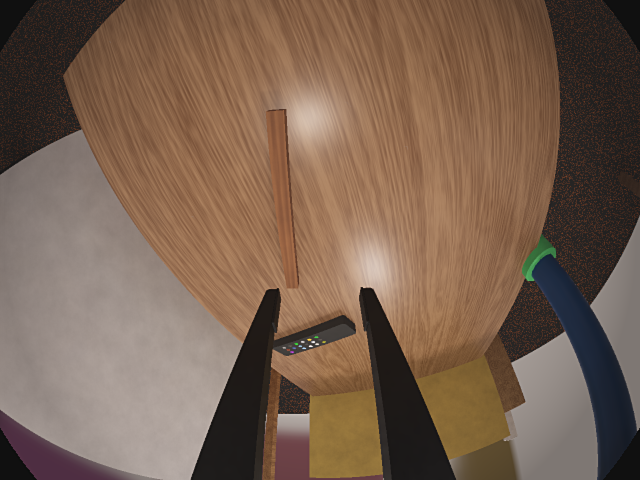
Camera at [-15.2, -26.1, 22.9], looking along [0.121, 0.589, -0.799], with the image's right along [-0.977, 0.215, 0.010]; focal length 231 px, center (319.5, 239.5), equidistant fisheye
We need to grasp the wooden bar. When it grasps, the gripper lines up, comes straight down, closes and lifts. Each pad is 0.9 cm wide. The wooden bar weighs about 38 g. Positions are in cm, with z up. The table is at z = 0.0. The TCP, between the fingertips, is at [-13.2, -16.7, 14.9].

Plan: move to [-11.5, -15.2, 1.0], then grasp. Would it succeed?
No

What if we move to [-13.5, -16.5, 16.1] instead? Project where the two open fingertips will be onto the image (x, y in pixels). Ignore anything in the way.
[284, 313] and [368, 311]

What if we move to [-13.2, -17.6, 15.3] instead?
[273, 289] and [359, 288]

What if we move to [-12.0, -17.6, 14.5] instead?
[254, 280] and [334, 280]

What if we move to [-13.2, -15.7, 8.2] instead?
[294, 234] and [348, 234]

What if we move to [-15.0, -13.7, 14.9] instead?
[323, 319] and [390, 315]

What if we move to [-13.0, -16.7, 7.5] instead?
[288, 221] and [343, 220]

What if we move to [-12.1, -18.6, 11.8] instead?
[258, 236] and [329, 235]

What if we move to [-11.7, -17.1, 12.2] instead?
[260, 259] and [328, 258]
